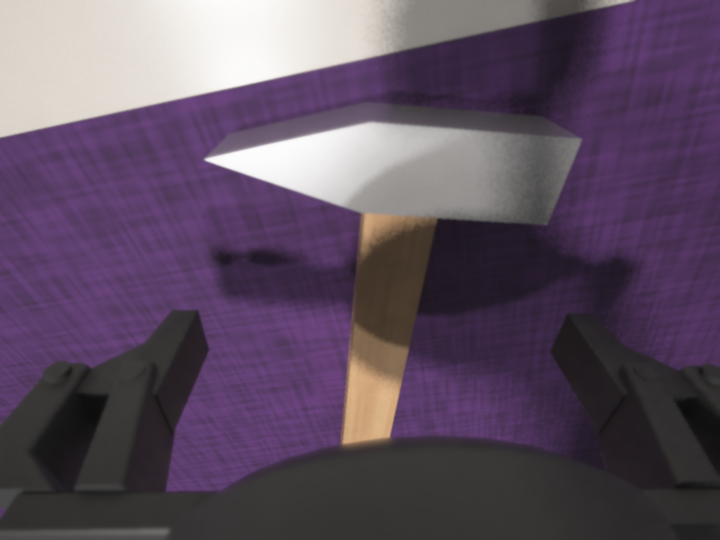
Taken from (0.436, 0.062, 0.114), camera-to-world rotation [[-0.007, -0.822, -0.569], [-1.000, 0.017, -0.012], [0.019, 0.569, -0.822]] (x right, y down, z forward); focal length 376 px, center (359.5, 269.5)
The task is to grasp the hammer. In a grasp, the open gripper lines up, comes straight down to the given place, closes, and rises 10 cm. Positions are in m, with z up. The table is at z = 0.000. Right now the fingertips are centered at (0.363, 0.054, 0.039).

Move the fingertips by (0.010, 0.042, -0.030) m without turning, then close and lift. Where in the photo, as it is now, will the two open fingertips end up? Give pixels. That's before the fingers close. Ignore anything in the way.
(94, 243) and (397, 247)

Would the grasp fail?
Yes.

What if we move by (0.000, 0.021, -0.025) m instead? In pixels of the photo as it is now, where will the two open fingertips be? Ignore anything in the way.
(164, 277) and (461, 280)

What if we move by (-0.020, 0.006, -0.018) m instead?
(216, 337) and (499, 339)
